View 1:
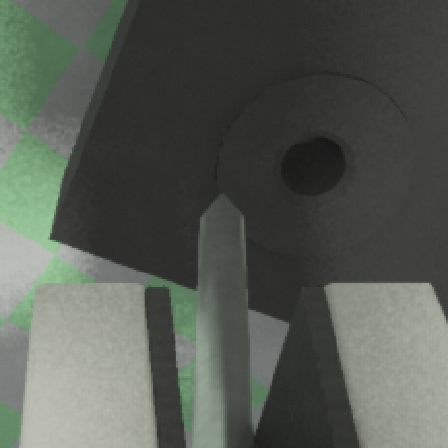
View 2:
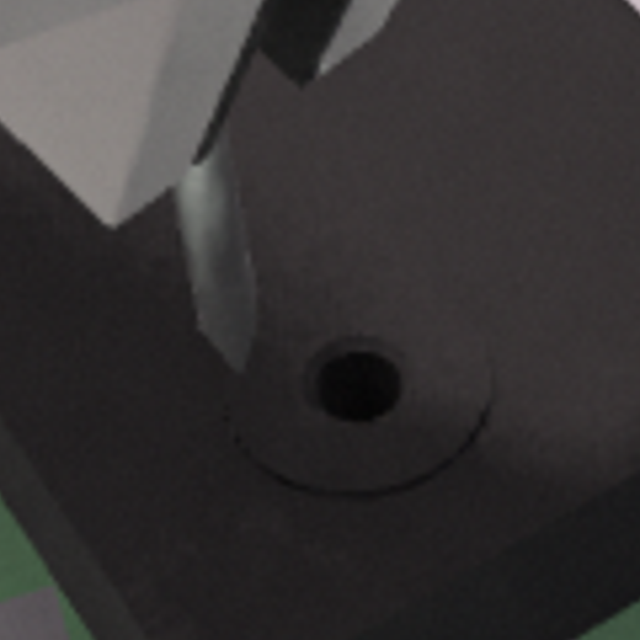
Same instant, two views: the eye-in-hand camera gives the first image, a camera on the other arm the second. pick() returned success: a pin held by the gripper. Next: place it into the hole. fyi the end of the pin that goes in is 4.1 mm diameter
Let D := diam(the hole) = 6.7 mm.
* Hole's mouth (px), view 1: [314, 170]
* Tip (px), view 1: [222, 197]
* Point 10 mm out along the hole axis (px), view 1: [324, 209]
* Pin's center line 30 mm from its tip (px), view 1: [222, 363]
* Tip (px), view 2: [239, 369]
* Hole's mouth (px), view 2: [357, 379]
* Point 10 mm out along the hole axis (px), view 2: [350, 300]
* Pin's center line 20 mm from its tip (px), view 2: [206, 196]
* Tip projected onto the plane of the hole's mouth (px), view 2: [253, 458]
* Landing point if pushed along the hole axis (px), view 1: [218, 153]

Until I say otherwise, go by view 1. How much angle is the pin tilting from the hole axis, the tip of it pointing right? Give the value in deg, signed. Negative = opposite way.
2

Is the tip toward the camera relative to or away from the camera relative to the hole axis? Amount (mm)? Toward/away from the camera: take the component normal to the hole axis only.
Toward, 4.3 mm

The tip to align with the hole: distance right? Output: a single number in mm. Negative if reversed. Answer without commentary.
9.3

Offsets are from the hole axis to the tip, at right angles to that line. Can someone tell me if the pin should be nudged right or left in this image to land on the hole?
It should be nudged right.
